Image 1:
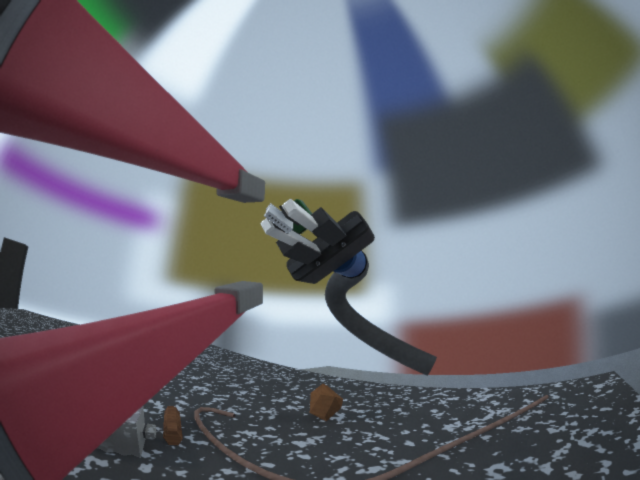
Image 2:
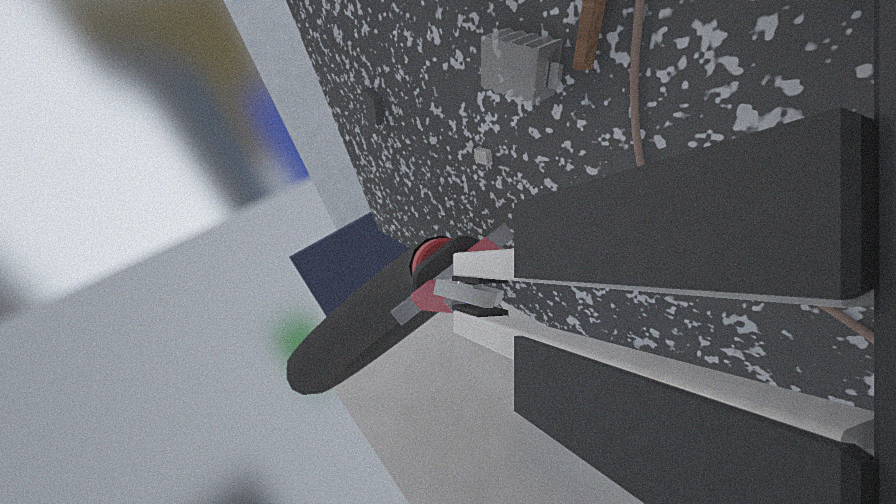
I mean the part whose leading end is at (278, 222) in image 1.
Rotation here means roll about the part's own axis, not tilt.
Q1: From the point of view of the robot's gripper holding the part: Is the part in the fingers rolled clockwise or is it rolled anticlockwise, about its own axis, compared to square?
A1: clockwise
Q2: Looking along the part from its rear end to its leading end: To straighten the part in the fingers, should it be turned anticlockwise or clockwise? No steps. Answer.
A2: anticlockwise
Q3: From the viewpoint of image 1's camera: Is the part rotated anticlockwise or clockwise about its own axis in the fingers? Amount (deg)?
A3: anticlockwise, 13°
